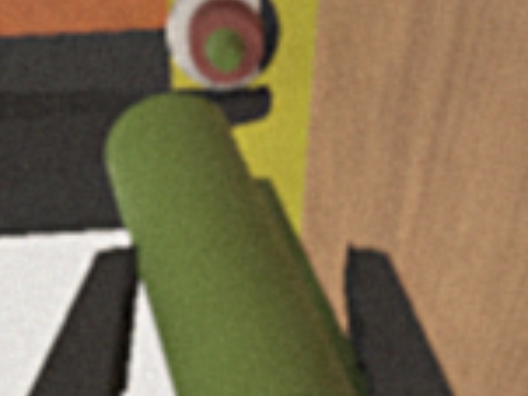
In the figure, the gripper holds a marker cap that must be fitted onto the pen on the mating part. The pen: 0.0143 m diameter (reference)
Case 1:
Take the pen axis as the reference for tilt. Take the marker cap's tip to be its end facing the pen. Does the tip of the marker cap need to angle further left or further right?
Further right
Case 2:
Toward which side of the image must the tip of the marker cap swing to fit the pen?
Right
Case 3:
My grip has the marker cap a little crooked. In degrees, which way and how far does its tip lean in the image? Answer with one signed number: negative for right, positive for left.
15°
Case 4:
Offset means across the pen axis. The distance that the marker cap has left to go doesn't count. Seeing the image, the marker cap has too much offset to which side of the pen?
The left
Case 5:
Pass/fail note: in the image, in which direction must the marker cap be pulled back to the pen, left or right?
Right
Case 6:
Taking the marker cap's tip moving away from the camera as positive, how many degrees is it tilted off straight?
-17°
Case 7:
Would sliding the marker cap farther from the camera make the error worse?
Yes
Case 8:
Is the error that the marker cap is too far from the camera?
Yes
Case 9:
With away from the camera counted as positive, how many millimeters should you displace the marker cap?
-6.9 mm
